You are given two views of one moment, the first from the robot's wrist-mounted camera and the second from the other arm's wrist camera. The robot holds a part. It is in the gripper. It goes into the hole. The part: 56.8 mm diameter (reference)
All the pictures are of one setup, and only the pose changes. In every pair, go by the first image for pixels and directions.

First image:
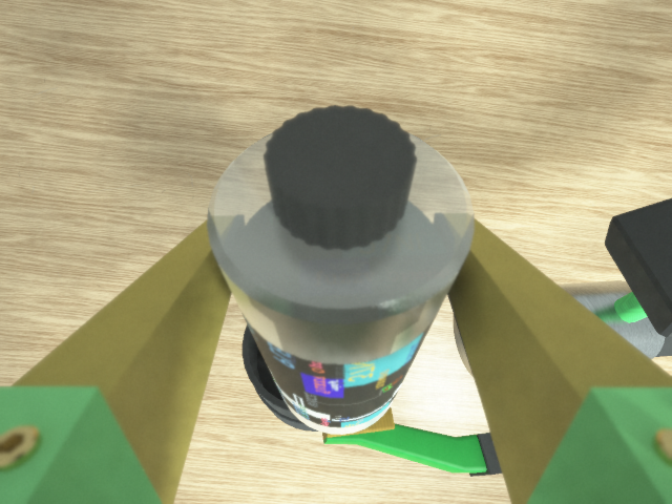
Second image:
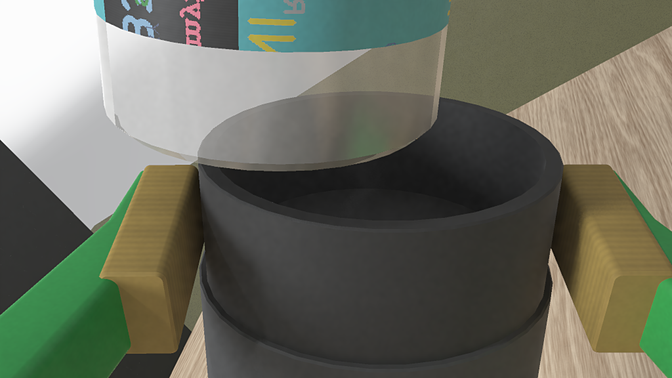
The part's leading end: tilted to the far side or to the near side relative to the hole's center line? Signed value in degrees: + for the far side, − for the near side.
-2

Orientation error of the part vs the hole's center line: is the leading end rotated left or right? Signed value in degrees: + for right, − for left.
-1

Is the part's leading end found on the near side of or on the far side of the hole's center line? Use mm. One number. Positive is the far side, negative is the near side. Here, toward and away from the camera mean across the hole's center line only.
-19.6
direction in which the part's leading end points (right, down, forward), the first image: [0.02, 0.57, 0.82]

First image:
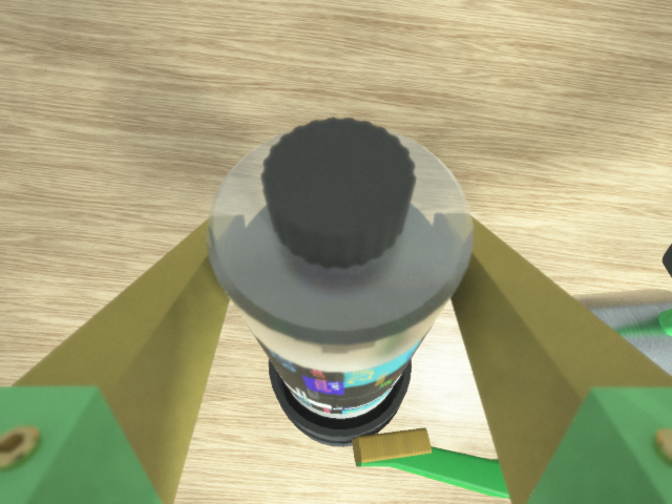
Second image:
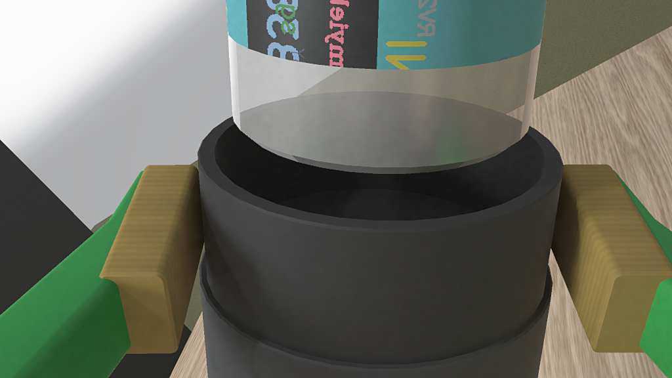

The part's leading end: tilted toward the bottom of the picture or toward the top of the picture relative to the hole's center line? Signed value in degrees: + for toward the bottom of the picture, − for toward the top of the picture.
0

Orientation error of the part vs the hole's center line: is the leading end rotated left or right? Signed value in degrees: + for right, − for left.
0

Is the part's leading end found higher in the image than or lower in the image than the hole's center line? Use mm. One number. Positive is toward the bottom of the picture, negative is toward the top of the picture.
0.0
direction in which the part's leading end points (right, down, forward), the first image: [0.03, 0.50, 0.86]

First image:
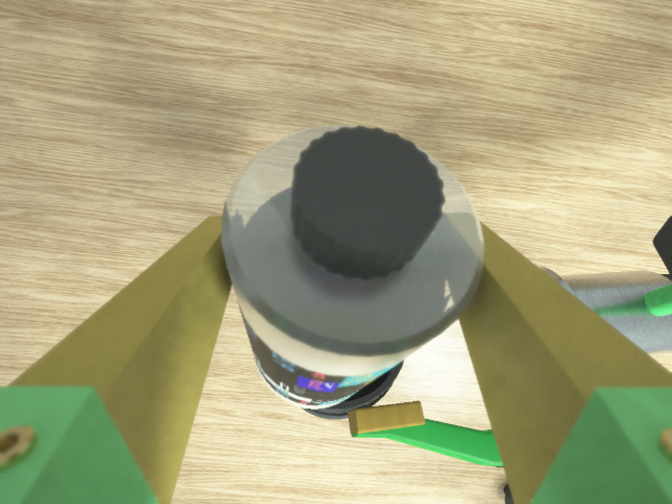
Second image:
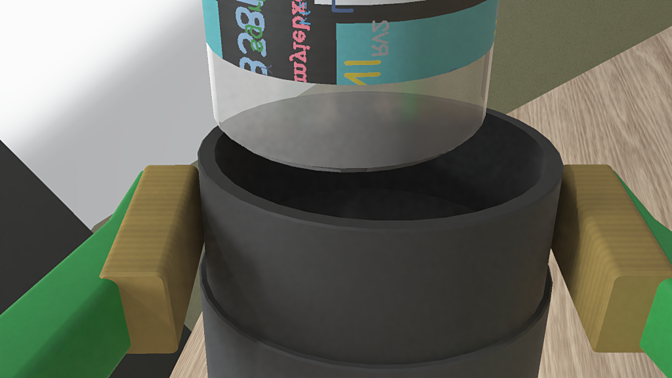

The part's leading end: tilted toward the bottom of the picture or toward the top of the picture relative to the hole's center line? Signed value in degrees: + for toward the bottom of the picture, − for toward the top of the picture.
0

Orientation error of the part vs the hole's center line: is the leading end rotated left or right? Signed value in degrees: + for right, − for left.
-6

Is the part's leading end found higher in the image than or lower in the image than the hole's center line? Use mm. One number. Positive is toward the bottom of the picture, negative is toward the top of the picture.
7.1
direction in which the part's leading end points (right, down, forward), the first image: [-0.11, 0.46, 0.88]

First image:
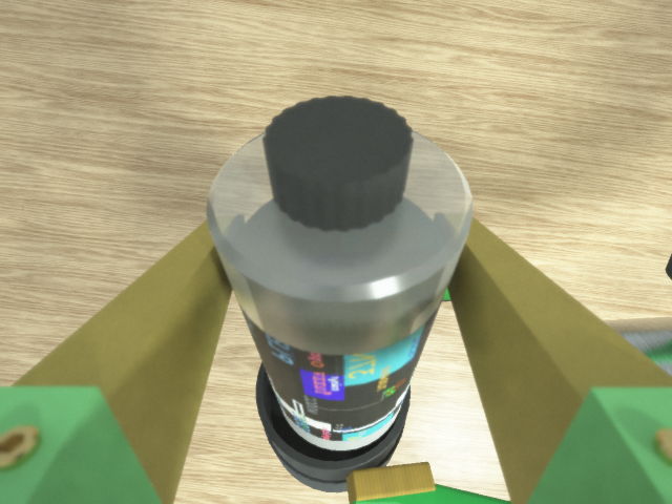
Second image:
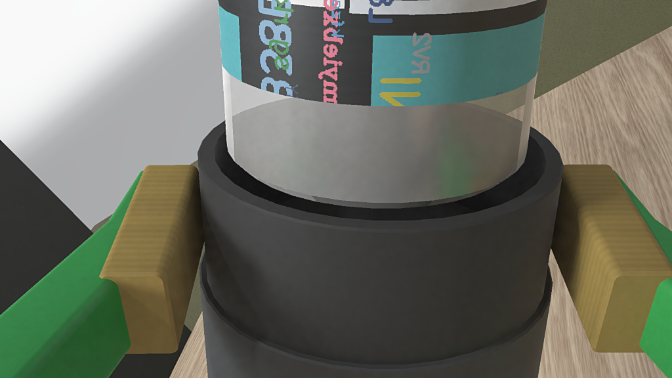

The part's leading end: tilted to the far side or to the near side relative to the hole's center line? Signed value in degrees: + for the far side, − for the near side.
0

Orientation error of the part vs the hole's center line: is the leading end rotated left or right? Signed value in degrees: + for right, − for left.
0

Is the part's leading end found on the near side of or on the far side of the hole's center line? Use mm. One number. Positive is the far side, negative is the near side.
-0.5
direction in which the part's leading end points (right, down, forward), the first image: [0.03, 0.64, 0.77]
